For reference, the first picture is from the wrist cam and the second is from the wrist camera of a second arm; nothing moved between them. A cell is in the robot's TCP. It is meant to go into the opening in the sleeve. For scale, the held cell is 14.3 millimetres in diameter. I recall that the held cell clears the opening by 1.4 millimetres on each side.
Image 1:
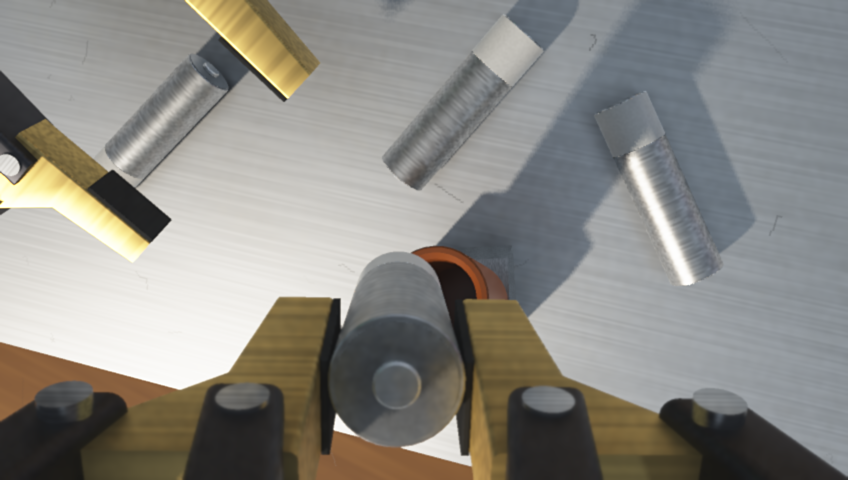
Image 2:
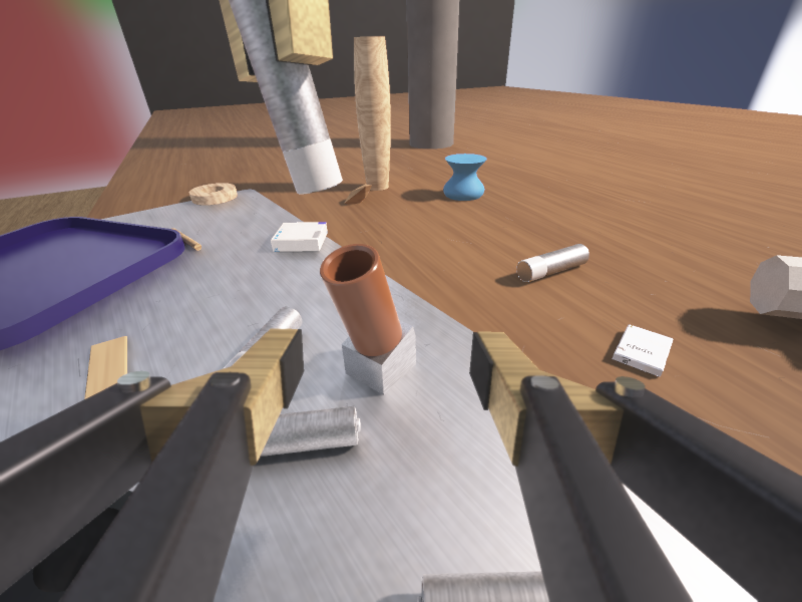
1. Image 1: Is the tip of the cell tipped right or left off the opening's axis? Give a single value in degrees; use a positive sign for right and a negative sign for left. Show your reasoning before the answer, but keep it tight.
Tip at (398, 293)
50 mm back along its center line: (396, 382)
If it were straight, that would be at (287, 275)
The difference has a component of 102.7 px right
At about 9.22 px/mm, that's 102.7 / 9.22 = 11.1 mm
Its rear end leans asin(11.1 / 50) = 13° that way, so its tip points left
So: -13
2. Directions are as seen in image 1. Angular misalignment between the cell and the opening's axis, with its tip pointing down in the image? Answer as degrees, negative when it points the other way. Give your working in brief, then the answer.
Tip at (398, 293)
50 mm back along its center line: (396, 382)
If it were straight, that would be at (287, 275)
The difference has a component of 107.0 px down in the image
At about 9.68 px/mm, that's 107.0 / 9.68 = 11.1 mm
Its rear end leans asin(11.1 / 50) = 13° that way, so its tip points up in the image
So: -13
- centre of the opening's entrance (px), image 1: (435, 299)
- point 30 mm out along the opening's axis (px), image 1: (402, 294)
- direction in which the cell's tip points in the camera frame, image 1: [-0.03, -0.12, 0.99]
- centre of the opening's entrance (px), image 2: (348, 262)
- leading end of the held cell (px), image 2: (320, 187)
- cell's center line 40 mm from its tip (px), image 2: (269, 33)
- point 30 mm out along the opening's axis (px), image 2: (320, 190)
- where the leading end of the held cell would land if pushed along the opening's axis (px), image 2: (349, 263)
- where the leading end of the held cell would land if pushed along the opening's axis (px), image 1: (432, 298)
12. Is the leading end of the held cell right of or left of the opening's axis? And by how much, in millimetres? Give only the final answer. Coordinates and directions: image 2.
right, 0.1 mm
